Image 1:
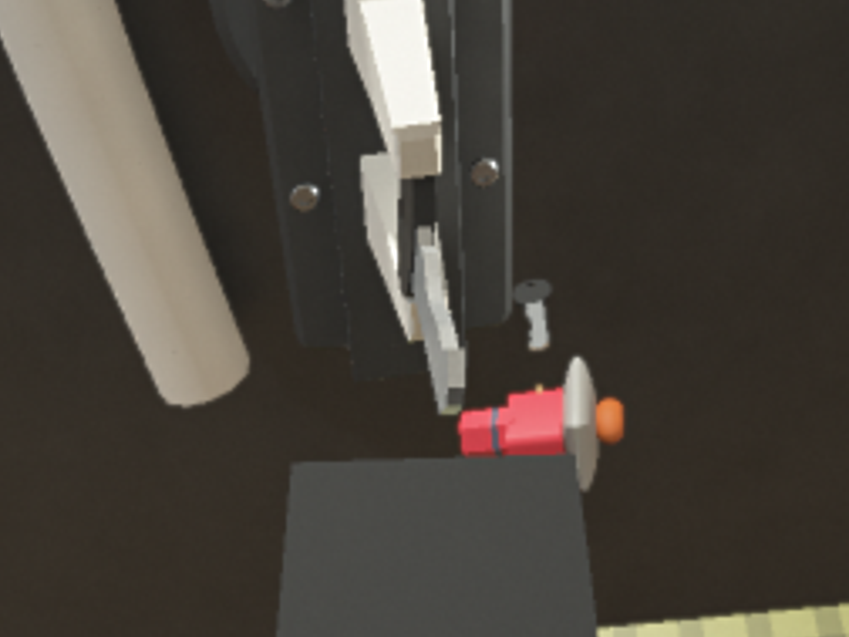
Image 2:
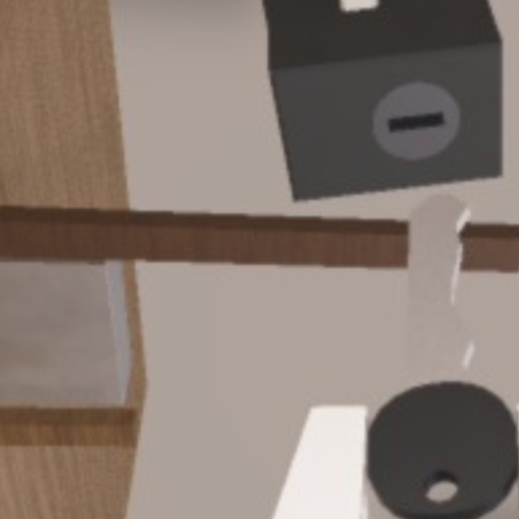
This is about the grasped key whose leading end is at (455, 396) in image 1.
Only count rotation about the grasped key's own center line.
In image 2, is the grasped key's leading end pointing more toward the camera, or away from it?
away
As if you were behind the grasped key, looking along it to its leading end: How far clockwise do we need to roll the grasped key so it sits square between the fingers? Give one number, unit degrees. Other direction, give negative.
+8
